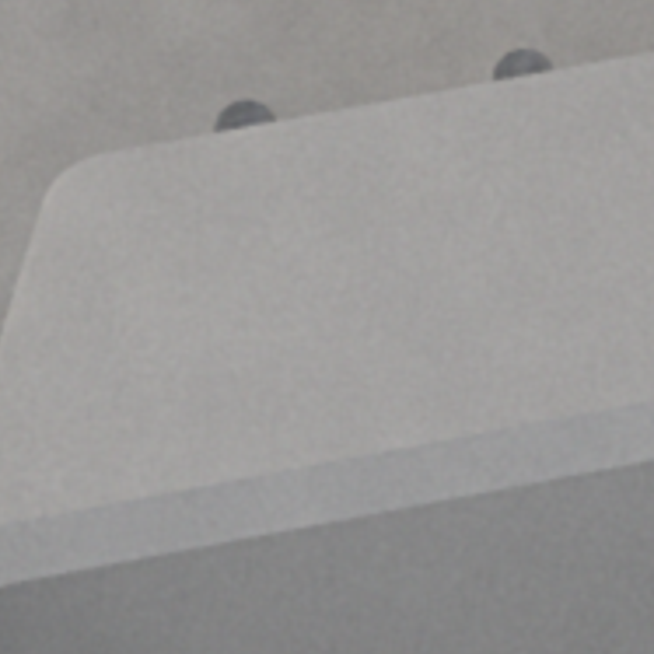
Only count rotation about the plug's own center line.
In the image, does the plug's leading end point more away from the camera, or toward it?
Away
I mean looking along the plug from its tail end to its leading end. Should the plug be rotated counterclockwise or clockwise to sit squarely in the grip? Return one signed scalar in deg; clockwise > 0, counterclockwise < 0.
8.1
